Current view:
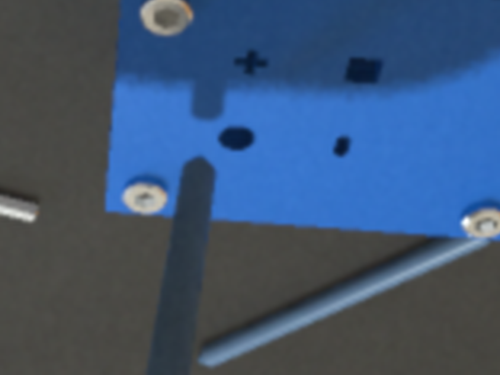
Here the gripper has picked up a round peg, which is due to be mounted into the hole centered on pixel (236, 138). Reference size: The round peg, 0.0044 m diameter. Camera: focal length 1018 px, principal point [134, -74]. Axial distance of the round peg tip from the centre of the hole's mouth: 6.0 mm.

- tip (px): [201, 158]
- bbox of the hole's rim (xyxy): [218, 125, 255, 150]
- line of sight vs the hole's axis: 49°
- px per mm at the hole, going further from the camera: 5.0
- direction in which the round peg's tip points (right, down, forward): [0.16, -0.46, 0.87]
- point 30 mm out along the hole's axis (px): [248, 344]
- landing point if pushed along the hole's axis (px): [200, 123]
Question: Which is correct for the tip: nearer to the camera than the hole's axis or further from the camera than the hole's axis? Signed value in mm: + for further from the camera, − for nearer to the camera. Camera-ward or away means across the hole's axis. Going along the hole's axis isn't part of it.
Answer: -3.2
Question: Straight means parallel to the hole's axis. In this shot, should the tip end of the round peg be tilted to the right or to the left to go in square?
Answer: It should be tilted to the left.
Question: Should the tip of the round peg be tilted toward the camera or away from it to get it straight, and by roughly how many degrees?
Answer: Toward the camera, 9°
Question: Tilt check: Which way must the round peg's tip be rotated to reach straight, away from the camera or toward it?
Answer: The tip must be rotated 9° toward the camera.
